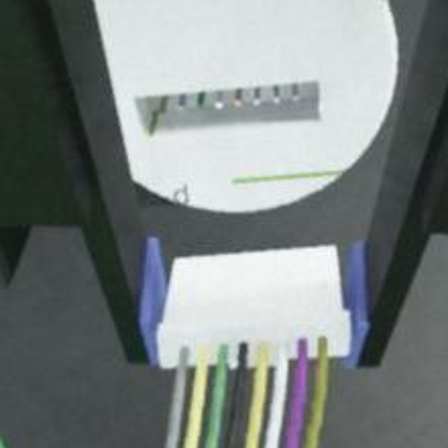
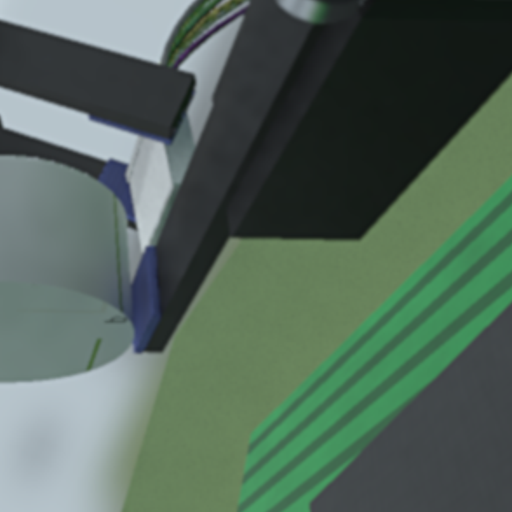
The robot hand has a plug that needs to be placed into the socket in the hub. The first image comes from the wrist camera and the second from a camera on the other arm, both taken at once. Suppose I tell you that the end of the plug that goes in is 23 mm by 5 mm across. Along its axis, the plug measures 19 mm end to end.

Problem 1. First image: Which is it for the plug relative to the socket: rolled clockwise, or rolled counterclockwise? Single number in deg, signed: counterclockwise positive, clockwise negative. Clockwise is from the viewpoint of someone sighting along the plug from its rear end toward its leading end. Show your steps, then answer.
Across its leading end, its midline runs from [178, 272] to [336, 260]
Matched to the socket, that would run from [178, 272] to [336, 260]
So it's rolled about 0°
Final answer: 0

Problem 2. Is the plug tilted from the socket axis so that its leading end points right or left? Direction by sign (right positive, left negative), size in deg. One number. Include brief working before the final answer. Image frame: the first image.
Leading end at [256, 266]
10 mm back along its center line: [254, 305]
If it were straight, that would be at [255, 310]
The difference has a component of 1.2 px left
At about 7.38 px/mm, that's 1.2 / 7.38 = 0.2 mm
Its rear end leans asin(0.2 / 10) = 1° that way, so its leading end points right
Final answer: +1

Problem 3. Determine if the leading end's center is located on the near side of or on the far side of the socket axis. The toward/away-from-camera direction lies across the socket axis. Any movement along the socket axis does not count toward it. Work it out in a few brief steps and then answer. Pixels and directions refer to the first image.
The first image: leading end at [256, 266], socket at [228, 109]
The second image: leading end at [170, 223], socket at [30, 226]
Let g be the gap along the axis, d the offset away from the first image's camera, and s the offset to the right in the first image
s ≈ 4.8 mm
In the first image it looks 21.7 mm out along the axis: 0.44 g + 0.9 d - 0.04 s = 21.7
In the second image it looks 0.5 mm out along the axis: 0.86 g + 0.05 d - 0.51 s = 0.5
Solving: g = 2.1 mm, d = 23.3 mm
Final answer: far side

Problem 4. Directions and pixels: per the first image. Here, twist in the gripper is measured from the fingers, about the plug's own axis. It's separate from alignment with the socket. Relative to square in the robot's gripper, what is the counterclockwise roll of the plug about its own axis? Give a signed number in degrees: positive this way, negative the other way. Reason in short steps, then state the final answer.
Across its leading end, its midline runs from [178, 272] to [336, 260]
Square in the fingers, that would run from [177, 264] to [335, 268]
So it's rolled about 7° counterclockwise
Final answer: +7

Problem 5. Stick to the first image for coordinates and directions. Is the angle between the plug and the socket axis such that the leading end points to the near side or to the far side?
far side

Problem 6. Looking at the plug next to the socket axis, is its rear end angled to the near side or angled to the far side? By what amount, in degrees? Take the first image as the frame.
near side, 5 degrees
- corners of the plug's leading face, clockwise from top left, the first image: [175, 258], [335, 245], [336, 275], [181, 287]
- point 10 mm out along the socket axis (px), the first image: [225, 147]
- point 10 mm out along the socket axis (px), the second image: [30, 176]
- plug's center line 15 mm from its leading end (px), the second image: [156, 150]
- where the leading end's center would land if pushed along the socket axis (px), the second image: [171, 233]
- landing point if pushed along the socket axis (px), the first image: [256, 258]

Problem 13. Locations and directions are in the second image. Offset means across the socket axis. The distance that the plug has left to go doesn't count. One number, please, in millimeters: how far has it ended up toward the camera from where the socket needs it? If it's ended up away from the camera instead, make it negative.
-5.1 mm
